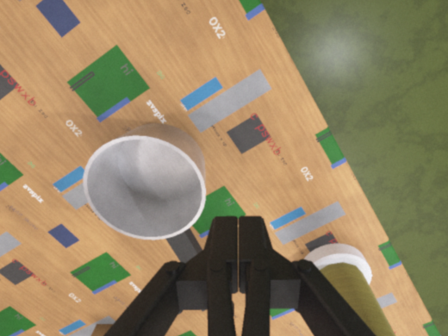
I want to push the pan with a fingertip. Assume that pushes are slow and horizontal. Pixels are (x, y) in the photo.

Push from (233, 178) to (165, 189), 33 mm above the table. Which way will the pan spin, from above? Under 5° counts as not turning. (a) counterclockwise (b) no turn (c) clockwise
b
